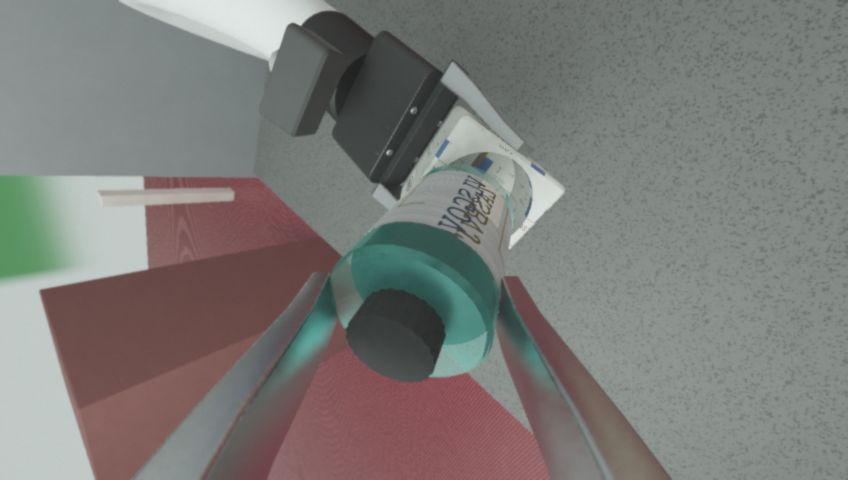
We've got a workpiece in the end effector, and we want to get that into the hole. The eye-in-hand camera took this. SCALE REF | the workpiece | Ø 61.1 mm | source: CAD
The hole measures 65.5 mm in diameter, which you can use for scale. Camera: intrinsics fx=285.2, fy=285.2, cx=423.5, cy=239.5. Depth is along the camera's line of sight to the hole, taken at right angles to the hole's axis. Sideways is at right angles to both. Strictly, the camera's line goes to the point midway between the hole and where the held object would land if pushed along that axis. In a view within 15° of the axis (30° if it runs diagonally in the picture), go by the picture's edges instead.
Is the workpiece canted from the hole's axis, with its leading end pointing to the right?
yes

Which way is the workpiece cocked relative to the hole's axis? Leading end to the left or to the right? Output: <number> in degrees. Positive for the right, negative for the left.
18

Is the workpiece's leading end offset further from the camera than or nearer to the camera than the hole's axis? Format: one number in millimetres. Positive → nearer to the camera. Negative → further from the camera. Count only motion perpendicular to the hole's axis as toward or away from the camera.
5.1

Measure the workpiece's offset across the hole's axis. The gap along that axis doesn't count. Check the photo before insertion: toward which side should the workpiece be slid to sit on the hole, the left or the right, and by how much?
The right, 13.4 mm

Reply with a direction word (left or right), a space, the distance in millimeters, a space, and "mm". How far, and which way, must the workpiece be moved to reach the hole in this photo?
right 13.4 mm

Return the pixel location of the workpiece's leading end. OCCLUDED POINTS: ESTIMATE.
(459, 214)

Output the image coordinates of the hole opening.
(479, 204)

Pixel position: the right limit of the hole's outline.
(532, 187)

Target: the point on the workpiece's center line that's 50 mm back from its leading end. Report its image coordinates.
(433, 264)

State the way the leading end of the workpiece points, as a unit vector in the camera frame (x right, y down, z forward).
[0.33, -0.51, 0.80]

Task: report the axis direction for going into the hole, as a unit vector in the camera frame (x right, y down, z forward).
[0.00, -0.52, 0.85]

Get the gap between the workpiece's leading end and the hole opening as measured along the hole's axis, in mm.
14.8 mm

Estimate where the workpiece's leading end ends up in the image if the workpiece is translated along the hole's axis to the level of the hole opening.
(456, 204)
